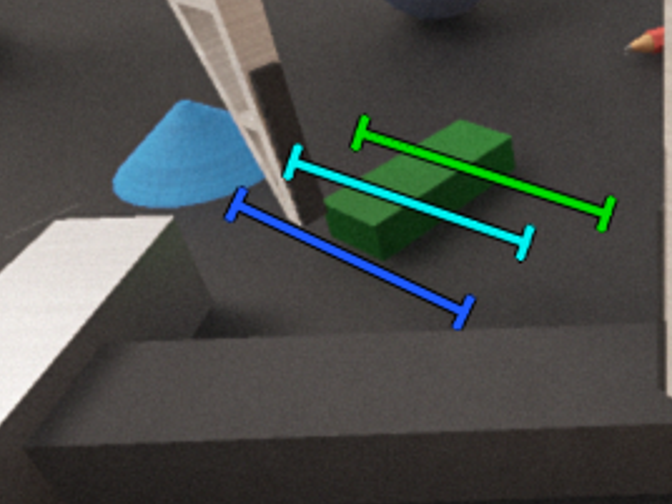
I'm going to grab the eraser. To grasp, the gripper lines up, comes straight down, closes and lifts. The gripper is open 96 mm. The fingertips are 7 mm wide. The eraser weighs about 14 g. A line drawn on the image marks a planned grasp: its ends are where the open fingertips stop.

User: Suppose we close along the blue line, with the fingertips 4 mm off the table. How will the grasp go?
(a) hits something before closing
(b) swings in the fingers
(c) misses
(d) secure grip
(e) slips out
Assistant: c
